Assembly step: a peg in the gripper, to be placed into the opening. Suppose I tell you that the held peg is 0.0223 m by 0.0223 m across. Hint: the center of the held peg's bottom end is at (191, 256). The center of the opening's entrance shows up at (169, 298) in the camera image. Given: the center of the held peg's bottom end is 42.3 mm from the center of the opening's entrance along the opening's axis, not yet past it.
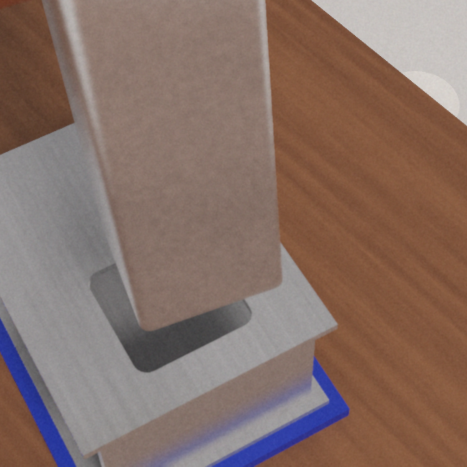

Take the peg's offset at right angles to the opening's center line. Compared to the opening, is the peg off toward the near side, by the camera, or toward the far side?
Toward the near side, 18.0 mm.
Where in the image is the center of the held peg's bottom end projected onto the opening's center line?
(152, 166)
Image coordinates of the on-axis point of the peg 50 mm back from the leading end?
(149, 13)
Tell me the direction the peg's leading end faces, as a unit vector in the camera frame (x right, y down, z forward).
[0.06, 0.60, 0.80]
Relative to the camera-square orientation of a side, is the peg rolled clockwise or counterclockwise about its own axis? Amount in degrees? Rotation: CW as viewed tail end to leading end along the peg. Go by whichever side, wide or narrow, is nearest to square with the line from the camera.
counterclockwise, 10.9°
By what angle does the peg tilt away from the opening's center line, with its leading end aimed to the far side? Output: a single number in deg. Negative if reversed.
-3.3
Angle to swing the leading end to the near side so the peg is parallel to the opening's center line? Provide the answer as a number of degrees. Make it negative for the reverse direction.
-3.3
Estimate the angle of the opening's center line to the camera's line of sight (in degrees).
30.5°
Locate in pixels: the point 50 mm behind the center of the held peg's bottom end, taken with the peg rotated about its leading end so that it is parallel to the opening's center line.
(169, 28)
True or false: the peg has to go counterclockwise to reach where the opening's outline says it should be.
True.
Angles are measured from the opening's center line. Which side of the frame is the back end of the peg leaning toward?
Left
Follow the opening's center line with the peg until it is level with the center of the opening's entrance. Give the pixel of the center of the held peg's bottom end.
(202, 379)
